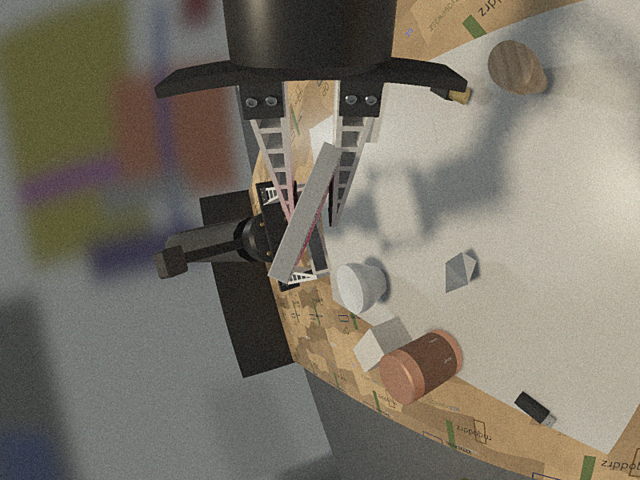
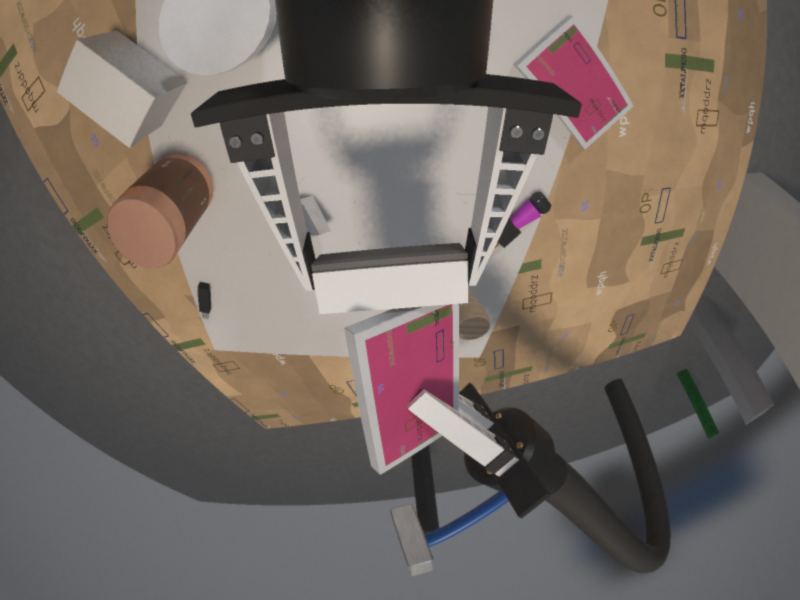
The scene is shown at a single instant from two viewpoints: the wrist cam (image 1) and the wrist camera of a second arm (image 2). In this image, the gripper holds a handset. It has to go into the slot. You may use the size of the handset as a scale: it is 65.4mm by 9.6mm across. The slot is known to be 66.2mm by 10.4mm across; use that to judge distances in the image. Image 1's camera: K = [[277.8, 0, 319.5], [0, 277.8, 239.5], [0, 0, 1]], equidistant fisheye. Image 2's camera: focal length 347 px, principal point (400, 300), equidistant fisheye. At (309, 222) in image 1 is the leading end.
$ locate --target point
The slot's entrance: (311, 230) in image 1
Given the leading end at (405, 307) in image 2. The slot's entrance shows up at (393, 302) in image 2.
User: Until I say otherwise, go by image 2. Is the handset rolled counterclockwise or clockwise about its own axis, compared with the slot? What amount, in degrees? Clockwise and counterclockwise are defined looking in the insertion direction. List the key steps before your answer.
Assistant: Across its leading end, its midline runs from (349, 330) to (451, 289)
Matched to the slot, that would run from (341, 312) to (470, 302)
So it's rolled about 37° clockwise
Answer: 37° clockwise

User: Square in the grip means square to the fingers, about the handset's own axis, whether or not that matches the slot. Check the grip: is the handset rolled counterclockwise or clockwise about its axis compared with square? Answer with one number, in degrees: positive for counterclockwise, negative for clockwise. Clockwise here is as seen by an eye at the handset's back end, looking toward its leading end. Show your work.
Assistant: Across its leading end, its midline runs from (349, 330) to (451, 289)
Square in the fingers, that would run from (341, 319) to (465, 297)
So it's rolled about 24° clockwise
Answer: -24

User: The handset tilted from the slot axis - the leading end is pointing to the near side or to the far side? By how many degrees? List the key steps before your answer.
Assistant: Leading end at (405, 307)
50 mm back along its center line: (412, 387)
If it were straight, that would be at (412, 387)
The difference has a component of 0.0 px to the near side
At about 1.07 px/mm, that's 0.0 / 1.07 = 0.0 mm
Its back end leans asin(0.0 / 50) = 0° that way
Answer: 0°

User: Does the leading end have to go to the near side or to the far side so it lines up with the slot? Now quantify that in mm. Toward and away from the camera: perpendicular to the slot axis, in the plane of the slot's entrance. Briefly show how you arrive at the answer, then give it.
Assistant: Leading end at (405, 307), slot at (393, 302)
Gap along the axis ≈ 3.7 mm
Pushed straight in, it lands at (405, 301)
Its miss has a component of 0.3 px to the near side
Scale that way ≈ 0.81 px/mm
Offset = 0.3 / 0.81 = 0.4 mm
Answer: 0.4 mm to the far side

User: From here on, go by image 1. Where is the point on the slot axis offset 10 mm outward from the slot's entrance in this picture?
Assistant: (311, 229)

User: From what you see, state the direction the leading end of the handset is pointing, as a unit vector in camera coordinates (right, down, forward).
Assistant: [-0.02, -0.01, 1.00]

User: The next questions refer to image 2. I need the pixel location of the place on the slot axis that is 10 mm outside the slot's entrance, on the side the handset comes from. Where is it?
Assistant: (395, 320)

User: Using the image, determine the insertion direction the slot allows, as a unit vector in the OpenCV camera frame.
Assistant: [-0.08, -0.92, -0.39]

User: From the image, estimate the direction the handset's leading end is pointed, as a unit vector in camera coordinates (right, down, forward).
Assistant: [-0.08, -0.92, -0.39]

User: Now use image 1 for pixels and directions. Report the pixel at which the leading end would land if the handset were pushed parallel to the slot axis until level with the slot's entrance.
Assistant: (309, 223)
